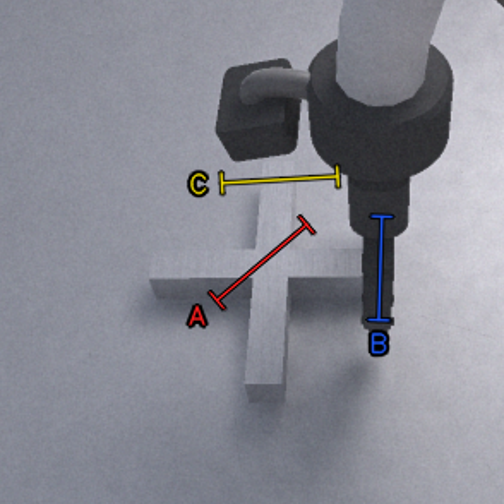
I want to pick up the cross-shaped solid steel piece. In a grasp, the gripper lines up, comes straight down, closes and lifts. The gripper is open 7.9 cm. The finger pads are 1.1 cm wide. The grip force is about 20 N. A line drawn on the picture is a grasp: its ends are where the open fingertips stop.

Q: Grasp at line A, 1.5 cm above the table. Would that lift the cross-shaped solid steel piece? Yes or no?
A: Yes
